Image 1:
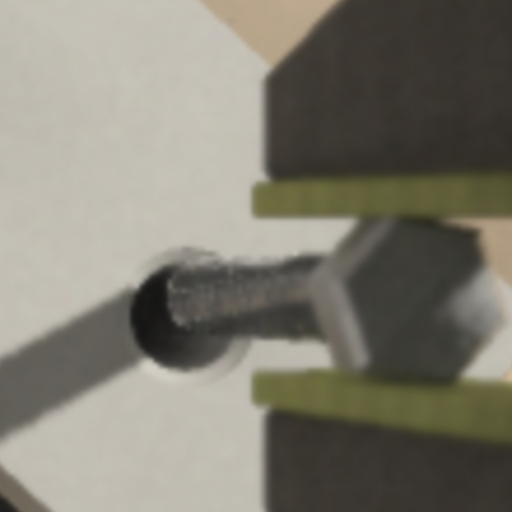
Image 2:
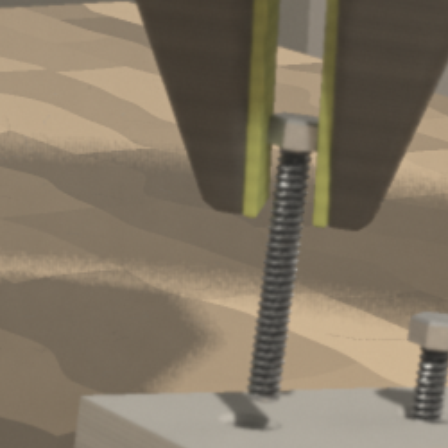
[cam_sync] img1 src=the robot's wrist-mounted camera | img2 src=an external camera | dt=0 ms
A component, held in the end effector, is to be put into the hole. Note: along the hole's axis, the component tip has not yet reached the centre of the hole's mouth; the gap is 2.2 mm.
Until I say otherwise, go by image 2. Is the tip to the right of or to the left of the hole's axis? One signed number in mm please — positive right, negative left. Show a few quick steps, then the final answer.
Tip at (262, 398), hole at (249, 421)
Gap along the axis ≈ 2.2 mm
Pushed straight in, it lands at (259, 423)
Its miss has a component of 9.5 px right
Scale that way ≈ 11.78 px/mm
Offset = 9.5 / 11.78 = 0.8 mm
So: +0.8

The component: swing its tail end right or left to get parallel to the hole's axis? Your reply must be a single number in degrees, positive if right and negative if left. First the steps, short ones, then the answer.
Tip at (262, 398)
20 mm back along its center line: (293, 166)
If it were straight, that would be at (293, 166)
The difference has a component of 0.0 px right
At about 12.04 px/mm, that's 0.0 / 12.04 = 0.0 mm
Its tail end leans asin(0.0 / 20) = 0° that way
So: 0

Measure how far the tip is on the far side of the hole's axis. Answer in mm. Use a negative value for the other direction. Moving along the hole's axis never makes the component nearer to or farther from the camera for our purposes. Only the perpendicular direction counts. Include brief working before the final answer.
Image 2: tip at (262, 398), hole at (249, 421)
Image 1: tip at (202, 296), hole at (187, 317)
Let g be the gap along the axis, d the offset away from image 2's camera, and s the offset to the right in image 2
s ≈ 0.8 mm
In image 2 it looks 2.1 mm out along the axis: 0.97 g + 0.23 d = 2.1
In image 1 it looks 0.5 mm out along the axis: 0.25 g - 0.94 d - 0.24 s = 0.5
Solving: g = 2.2 mm, d = -0.2 mm
So: -0.2

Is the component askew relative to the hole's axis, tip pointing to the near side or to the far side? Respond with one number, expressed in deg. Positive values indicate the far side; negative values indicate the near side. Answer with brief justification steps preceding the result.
If it were straight, the component would be seen about 77° from end-on
It's seen about 77° from end-on
Its tail end leans 77 - 77 = 0°
So: 0
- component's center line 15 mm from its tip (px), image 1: (322, 298)
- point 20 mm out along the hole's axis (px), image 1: (350, 325)
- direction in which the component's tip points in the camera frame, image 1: [-0.04, 0.03, 1.00]
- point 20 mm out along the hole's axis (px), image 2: (280, 190)
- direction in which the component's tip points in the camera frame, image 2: [-0.14, 0.96, 0.25]
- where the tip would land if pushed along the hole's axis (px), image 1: (187, 296)
